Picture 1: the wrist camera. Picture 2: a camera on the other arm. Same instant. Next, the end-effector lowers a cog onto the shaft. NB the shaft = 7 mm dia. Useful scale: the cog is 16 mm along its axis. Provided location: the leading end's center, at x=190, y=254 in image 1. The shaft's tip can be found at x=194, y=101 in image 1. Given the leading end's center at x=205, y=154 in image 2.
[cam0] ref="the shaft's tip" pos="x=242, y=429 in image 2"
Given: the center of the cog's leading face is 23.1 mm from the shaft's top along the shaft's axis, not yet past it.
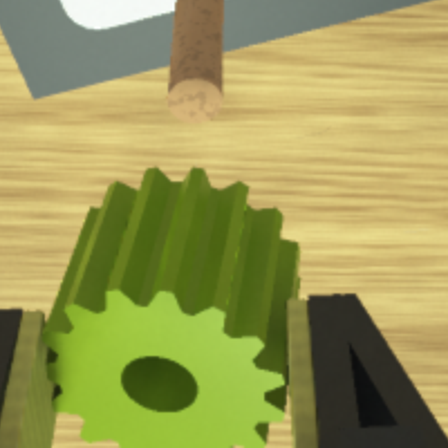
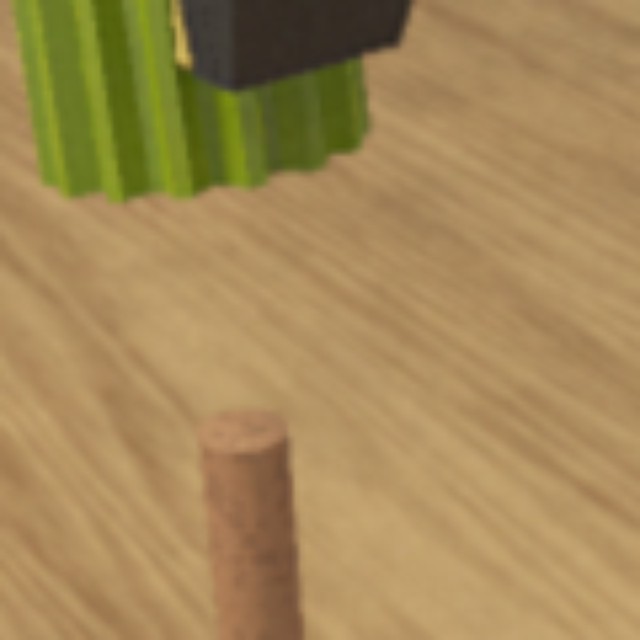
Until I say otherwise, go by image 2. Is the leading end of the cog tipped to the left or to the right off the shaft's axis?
right
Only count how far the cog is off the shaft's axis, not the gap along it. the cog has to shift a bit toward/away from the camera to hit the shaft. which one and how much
away, 1 mm
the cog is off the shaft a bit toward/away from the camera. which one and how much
toward, 1 mm
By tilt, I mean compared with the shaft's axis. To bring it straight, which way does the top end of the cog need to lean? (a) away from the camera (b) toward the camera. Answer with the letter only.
b
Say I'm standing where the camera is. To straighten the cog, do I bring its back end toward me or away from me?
Toward
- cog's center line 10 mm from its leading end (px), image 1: x=171, y=333
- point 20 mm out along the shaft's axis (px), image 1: x=189, y=223
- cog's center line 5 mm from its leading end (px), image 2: x=195, y=86
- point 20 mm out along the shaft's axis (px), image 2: x=222, y=188
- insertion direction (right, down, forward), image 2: [0.04, 0.87, 0.49]
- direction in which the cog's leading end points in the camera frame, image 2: [0.12, 0.92, 0.36]
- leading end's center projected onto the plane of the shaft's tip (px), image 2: x=230, y=436
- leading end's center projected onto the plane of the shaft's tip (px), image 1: x=197, y=109
